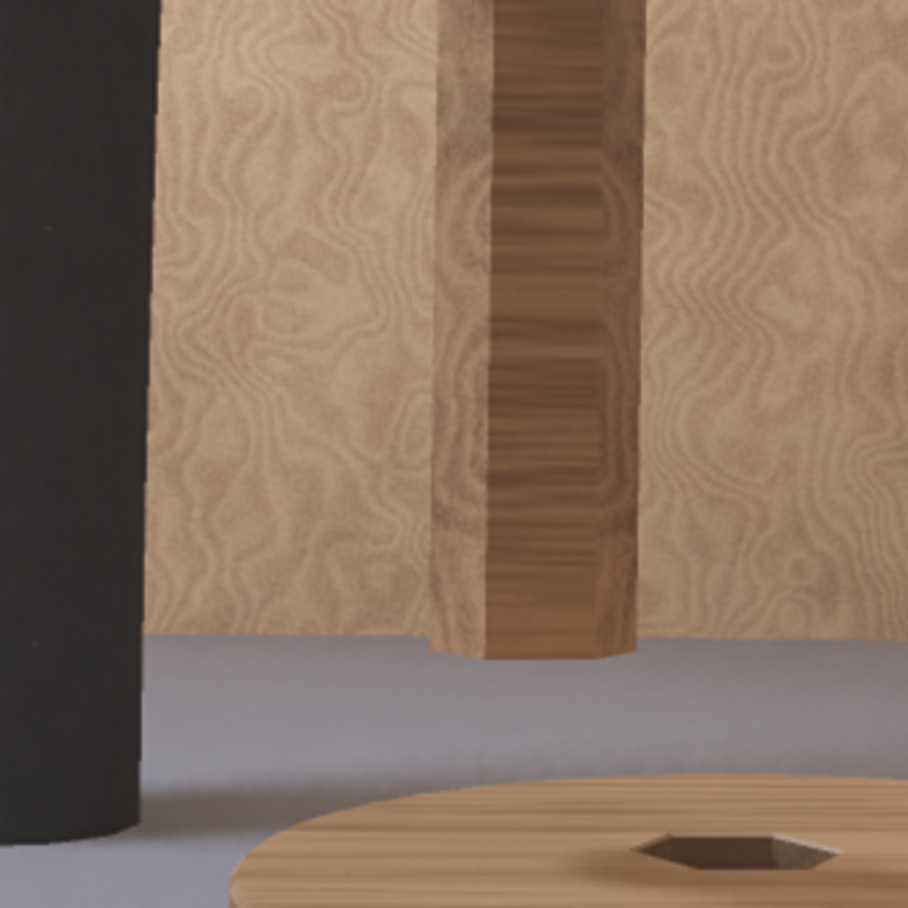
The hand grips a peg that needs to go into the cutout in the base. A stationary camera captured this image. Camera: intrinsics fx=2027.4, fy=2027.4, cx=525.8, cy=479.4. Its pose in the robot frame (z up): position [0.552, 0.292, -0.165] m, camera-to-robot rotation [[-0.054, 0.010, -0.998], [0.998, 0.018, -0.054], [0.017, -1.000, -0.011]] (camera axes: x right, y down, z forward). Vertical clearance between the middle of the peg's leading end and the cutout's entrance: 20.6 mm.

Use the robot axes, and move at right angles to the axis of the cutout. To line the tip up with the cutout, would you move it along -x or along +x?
-x

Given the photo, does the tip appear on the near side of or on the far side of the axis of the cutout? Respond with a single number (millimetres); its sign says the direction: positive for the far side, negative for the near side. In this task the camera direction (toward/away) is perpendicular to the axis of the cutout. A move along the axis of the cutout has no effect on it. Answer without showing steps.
-3.4

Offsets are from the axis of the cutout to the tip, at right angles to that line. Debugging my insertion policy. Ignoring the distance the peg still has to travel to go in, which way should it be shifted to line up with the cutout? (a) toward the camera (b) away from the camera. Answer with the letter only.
b

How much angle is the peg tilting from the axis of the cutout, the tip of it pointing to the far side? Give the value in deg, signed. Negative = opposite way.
0

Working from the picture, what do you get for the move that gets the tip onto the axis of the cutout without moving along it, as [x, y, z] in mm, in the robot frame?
[-3.4, 21.4, 0.0]

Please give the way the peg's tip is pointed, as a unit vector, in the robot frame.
[0.00, 0.00, -1.00]

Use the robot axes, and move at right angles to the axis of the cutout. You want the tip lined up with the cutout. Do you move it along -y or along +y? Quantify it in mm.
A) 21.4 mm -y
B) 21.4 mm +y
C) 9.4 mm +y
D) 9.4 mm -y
B
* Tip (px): x=532, y=650
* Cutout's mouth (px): x=736, y=850
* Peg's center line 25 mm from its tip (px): x=536, y=406
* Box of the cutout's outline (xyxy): [637, 833, 836, 868]
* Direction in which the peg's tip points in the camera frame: [-0.01, 1.00, 0.01]
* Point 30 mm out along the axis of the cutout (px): x=742, y=561
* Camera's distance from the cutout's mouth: 21.5 cm
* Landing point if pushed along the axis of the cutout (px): x=529, y=850
